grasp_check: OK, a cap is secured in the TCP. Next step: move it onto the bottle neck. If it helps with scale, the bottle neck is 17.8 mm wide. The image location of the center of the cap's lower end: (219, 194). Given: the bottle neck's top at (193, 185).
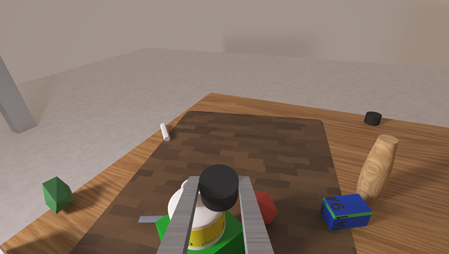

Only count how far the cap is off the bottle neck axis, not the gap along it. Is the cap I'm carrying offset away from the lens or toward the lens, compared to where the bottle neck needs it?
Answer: It's offset toward the lens.
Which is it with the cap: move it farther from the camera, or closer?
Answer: Move it farther from the camera, 16.4 mm.
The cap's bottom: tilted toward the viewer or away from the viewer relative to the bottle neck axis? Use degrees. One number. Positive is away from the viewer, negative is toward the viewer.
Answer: 14
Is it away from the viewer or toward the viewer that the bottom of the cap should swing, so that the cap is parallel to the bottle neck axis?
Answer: Toward
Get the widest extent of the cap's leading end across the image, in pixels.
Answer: 37
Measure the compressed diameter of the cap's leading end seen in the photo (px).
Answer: 33
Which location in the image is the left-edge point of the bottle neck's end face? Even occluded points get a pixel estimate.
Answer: (180, 187)
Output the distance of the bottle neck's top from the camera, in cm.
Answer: 16.9 cm
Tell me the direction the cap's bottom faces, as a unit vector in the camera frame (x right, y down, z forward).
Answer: [0.00, 0.72, 0.69]
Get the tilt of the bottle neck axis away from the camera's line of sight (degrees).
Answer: 46
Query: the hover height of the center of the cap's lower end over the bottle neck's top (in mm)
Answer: 5.2
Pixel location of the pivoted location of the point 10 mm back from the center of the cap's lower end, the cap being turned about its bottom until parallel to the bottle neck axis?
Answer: (218, 182)
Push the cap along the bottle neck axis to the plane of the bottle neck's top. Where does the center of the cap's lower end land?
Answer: (219, 200)
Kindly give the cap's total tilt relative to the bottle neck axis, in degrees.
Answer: 14
